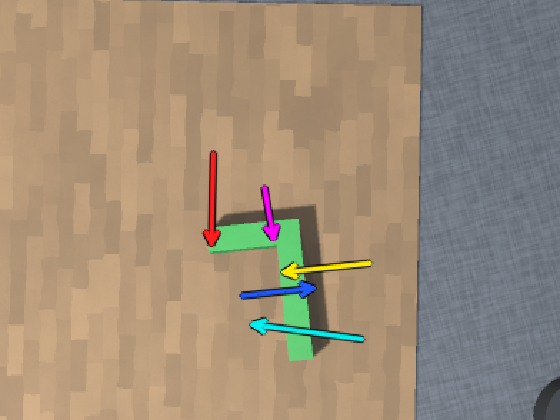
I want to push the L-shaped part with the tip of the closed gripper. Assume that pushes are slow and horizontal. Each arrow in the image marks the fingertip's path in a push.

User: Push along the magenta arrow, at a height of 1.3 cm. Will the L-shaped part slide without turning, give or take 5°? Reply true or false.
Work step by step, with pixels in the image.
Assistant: The push goes from [264, 187] to [273, 238].
In the image, it goes mostly down.
The center of mass is at [277, 273].
The push's line passes through the center of mass.
Pushing down, through the center of mass, slides it with almost no turn.
Answer: true
